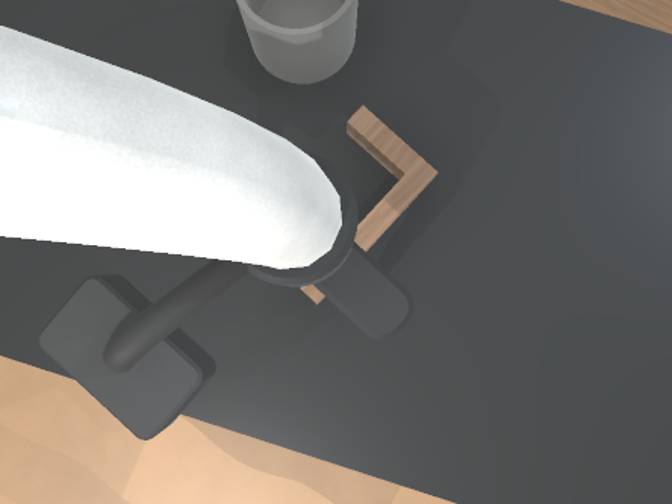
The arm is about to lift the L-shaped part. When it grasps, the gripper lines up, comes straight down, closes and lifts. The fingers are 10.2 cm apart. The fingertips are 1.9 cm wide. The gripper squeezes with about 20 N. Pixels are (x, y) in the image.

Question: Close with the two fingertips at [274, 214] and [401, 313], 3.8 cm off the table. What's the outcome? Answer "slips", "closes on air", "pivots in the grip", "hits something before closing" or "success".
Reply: closes on air
